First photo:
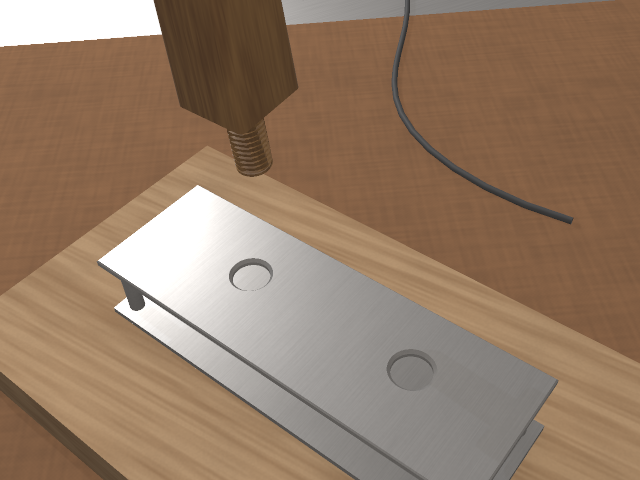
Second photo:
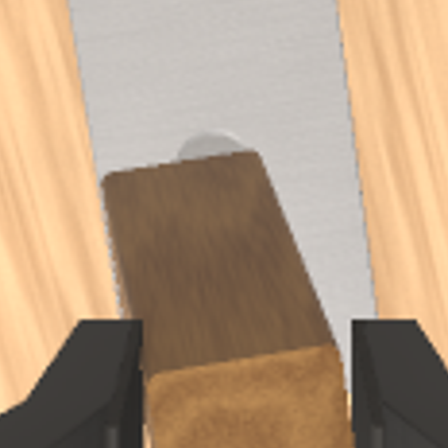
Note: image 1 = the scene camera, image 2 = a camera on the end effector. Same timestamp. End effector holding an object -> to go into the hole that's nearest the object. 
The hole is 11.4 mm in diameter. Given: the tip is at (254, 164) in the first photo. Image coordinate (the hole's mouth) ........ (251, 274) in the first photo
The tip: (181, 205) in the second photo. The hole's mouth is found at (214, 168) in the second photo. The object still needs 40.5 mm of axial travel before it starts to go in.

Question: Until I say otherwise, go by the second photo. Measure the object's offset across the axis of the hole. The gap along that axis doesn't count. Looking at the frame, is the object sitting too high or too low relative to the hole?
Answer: Too high
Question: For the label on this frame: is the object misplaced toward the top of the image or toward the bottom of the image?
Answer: Top
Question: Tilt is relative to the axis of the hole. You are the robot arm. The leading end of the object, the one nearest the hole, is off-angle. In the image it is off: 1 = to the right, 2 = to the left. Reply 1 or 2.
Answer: 2
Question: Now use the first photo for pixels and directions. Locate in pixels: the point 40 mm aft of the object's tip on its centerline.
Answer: (225, 32)
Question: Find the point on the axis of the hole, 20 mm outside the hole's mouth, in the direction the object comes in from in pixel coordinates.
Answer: (243, 226)
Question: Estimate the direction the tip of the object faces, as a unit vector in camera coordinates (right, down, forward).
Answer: [0.10, 0.66, 0.75]
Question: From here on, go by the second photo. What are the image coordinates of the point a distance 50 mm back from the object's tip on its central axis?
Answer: (208, 294)
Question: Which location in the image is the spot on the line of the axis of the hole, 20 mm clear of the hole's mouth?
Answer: (215, 192)
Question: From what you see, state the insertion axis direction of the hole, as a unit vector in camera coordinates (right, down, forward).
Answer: [-0.03, -0.21, 0.98]
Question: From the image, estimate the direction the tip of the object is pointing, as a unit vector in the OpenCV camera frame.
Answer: [-0.10, -0.21, 0.97]
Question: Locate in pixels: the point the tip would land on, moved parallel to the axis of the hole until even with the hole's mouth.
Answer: (185, 153)
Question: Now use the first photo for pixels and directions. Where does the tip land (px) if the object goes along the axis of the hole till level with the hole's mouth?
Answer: (268, 269)
